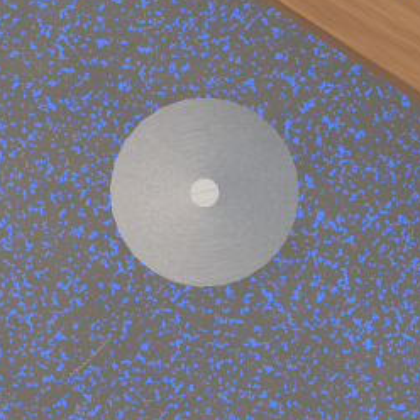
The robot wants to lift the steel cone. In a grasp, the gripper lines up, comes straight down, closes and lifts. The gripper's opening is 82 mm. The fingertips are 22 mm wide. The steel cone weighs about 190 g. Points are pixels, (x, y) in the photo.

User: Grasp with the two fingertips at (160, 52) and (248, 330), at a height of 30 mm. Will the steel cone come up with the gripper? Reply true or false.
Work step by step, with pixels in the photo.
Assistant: Way in: clear.
Between the pads: nothing. They close 5 mm short of it.
Answer: false
